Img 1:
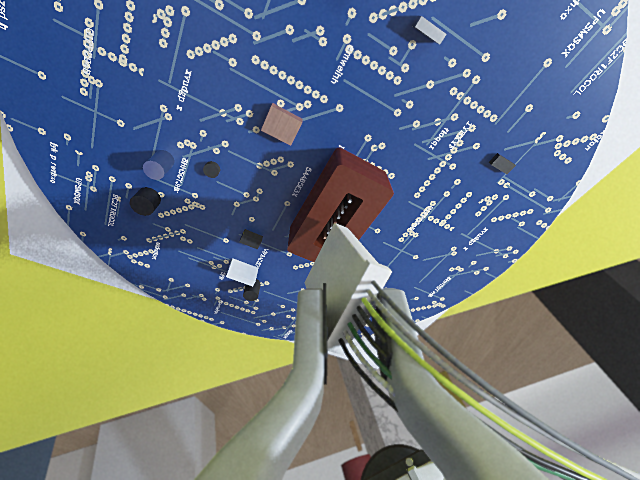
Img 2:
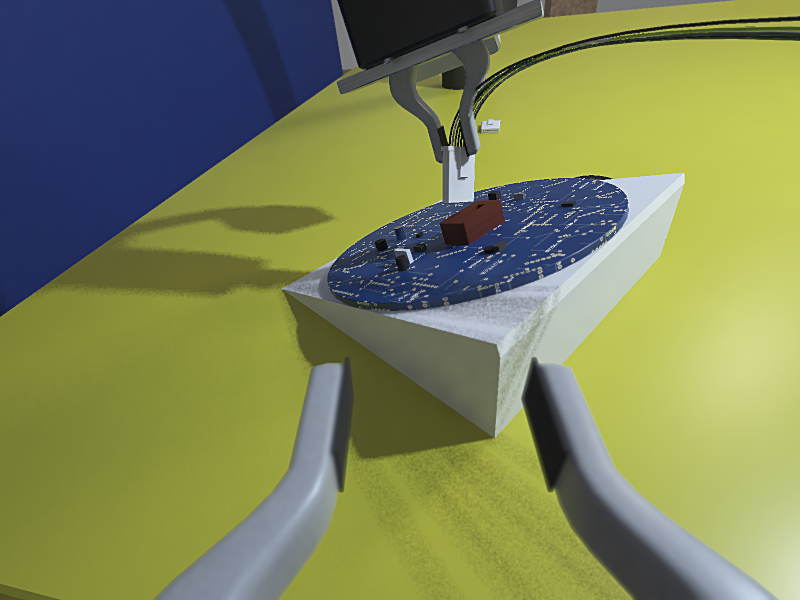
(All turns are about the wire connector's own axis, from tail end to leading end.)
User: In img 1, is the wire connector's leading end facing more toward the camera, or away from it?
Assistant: away

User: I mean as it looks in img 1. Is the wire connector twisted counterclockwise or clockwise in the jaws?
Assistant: clockwise

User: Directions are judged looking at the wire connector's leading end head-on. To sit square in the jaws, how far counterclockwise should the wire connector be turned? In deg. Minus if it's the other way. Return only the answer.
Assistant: -26
